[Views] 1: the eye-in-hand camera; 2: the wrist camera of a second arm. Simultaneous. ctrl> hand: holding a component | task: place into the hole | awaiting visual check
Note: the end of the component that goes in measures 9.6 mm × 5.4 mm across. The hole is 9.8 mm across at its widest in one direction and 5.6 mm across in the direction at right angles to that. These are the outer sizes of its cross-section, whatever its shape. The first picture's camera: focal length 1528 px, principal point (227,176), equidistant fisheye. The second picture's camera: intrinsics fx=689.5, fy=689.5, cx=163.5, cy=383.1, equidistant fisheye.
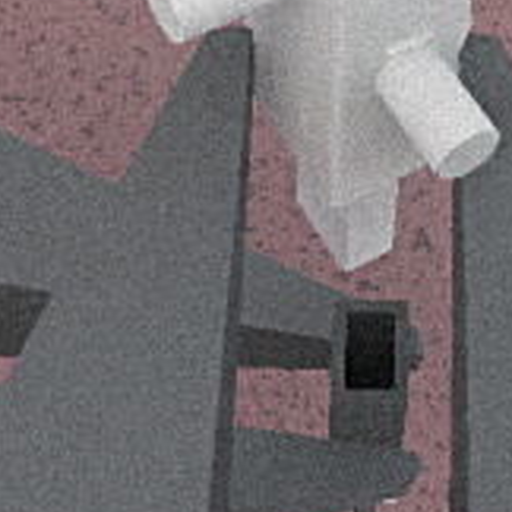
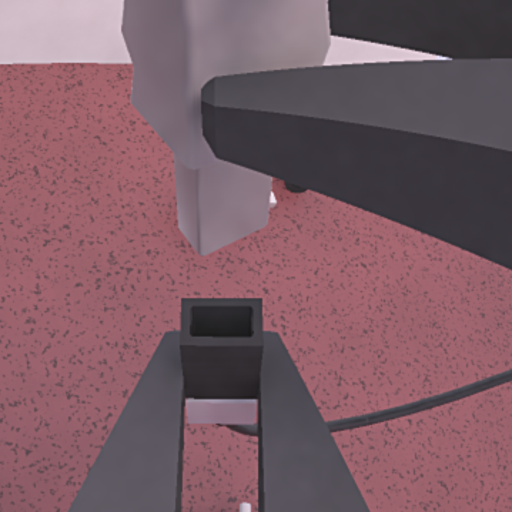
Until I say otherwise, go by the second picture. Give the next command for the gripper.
Turn the component 32° clockwise, as seen from its back end. Shift the component 0.0035 m to the far side. Then push it straight in.
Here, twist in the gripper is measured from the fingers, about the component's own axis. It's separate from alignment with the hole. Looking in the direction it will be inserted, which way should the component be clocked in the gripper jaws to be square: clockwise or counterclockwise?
Clockwise
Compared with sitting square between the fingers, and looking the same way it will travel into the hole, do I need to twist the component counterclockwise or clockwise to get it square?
clockwise
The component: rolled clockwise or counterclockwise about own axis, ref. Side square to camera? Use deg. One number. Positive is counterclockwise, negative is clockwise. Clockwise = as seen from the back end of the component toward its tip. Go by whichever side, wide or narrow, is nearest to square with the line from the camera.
33
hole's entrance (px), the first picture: (370,350)
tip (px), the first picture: (343,224)
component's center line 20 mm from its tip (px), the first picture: (349,107)
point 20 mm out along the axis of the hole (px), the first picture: (376,264)
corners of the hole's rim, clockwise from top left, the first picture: (346,310), (396,312), (394,391), (343,389)
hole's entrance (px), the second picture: (221,321)
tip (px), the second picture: (223,226)
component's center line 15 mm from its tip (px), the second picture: (224,134)
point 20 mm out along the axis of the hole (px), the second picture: (221,243)
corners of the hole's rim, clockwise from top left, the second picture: (190,305), (252,306), (253,337), (189,336)
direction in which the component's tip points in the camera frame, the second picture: [0.06, 0.44, 0.90]
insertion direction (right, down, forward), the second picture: [0.07, 0.43, 0.90]
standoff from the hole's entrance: 0.0280 m
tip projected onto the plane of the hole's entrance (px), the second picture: (223,340)
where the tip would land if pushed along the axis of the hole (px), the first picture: (339,351)
